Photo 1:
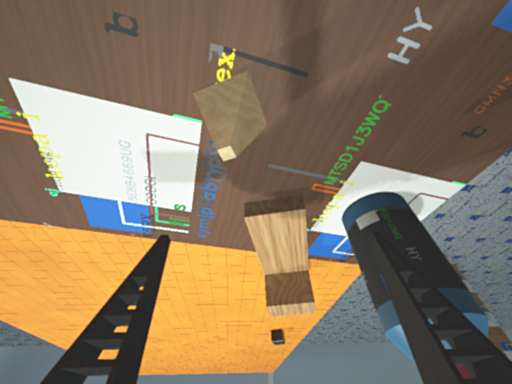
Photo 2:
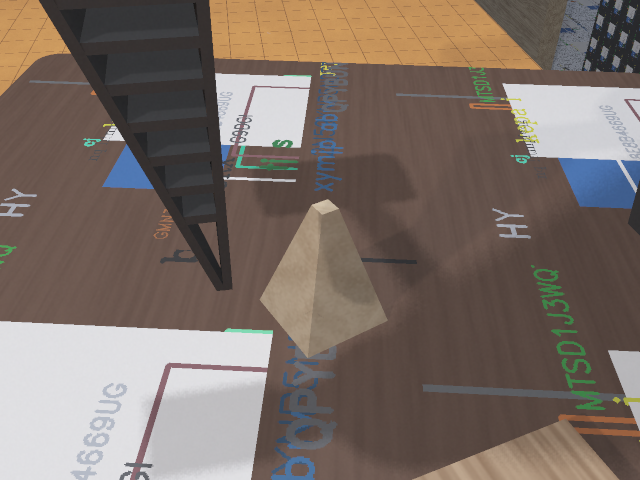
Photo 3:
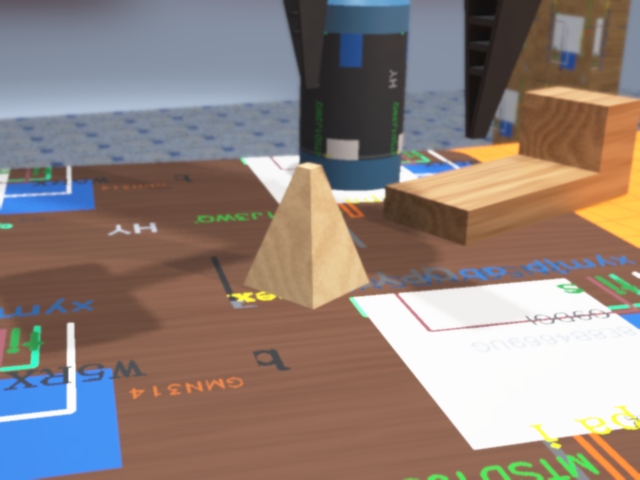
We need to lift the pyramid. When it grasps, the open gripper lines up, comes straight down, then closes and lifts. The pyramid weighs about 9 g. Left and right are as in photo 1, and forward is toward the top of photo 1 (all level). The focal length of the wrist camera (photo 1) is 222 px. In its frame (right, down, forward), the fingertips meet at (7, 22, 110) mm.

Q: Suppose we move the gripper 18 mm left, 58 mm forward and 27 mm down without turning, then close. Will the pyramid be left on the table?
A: Yes

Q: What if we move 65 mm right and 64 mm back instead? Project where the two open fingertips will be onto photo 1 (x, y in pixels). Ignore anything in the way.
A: (288, 288) and (428, 285)

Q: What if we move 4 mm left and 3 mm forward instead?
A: (159, 234) and (363, 231)

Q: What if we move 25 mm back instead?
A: (181, 263) and (353, 260)

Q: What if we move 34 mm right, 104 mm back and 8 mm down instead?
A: (245, 300) and (361, 297)

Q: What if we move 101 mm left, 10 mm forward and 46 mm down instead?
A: (14, 166) and (181, 165)

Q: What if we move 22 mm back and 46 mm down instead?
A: (194, 200) and (333, 198)

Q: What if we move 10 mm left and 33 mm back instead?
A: (167, 270) and (333, 267)
